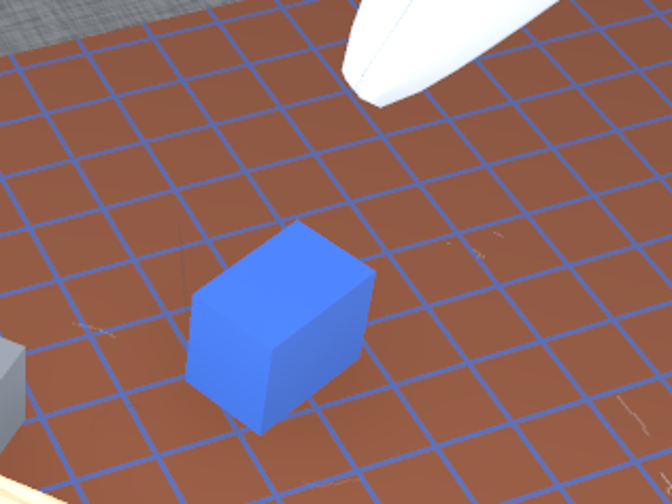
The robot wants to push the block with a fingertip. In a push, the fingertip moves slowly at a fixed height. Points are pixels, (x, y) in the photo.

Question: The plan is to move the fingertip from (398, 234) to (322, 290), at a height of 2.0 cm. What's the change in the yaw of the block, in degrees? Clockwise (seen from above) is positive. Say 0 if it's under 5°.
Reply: 0
